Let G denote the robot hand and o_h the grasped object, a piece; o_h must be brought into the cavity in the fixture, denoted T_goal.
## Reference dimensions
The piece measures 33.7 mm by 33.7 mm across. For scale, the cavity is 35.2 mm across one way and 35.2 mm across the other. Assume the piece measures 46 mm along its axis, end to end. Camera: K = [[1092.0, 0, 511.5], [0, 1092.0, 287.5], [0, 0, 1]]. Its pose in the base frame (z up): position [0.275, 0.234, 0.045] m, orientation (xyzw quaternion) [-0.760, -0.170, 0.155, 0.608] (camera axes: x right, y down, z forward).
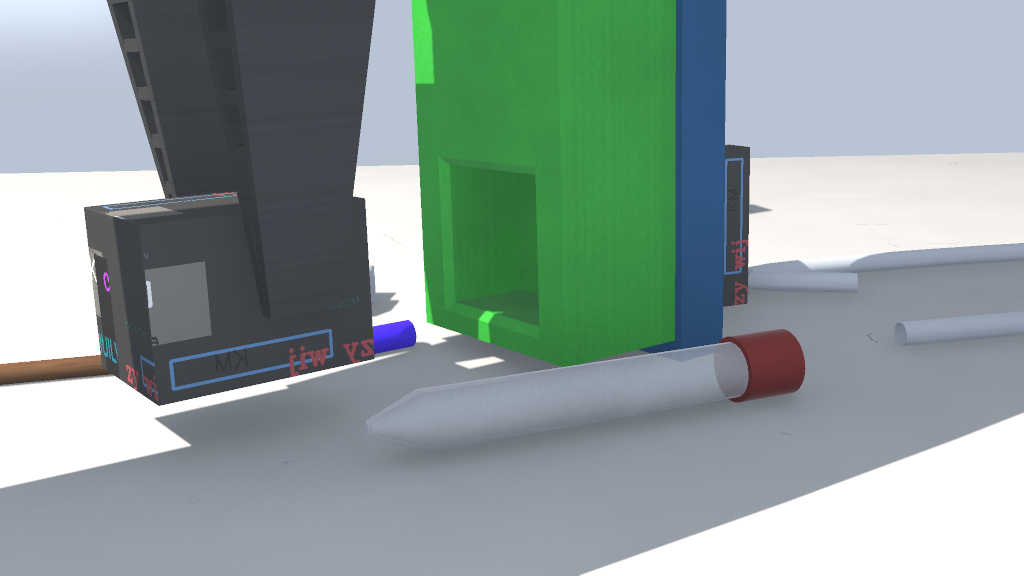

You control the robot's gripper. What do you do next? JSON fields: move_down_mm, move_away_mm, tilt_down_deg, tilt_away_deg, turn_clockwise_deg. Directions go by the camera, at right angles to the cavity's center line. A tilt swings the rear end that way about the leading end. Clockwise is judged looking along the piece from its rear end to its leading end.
{"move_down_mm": 0.0, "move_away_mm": 0.0, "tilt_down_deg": 0, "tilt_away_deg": 0, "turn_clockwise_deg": 0}
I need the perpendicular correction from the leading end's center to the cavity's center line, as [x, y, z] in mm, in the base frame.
[0.0, 0.0, 0.0]
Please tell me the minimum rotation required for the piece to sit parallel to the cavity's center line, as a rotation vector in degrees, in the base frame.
[0, 0, 0]
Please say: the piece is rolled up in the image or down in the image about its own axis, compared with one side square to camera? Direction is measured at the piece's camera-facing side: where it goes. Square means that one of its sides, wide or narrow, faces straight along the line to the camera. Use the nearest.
Down
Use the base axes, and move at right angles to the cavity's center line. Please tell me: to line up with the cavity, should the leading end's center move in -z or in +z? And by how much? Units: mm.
0.0 mm
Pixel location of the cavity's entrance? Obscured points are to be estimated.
[486, 243]
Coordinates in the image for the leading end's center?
[331, 268]
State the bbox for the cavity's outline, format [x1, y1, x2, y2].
[443, 165, 534, 328]
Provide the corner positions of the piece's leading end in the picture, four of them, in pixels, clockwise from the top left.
[291, 185], [365, 198], [374, 359], [302, 329]
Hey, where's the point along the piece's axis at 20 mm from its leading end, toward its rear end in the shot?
[244, 282]
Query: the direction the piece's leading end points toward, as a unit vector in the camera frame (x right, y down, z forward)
[0.80, -0.15, 0.58]
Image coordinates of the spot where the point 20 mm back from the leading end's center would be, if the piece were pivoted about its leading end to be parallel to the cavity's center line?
[244, 282]
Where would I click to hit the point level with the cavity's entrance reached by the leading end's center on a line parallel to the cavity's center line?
[486, 244]
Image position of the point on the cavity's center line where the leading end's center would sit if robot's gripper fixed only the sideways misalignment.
[331, 268]
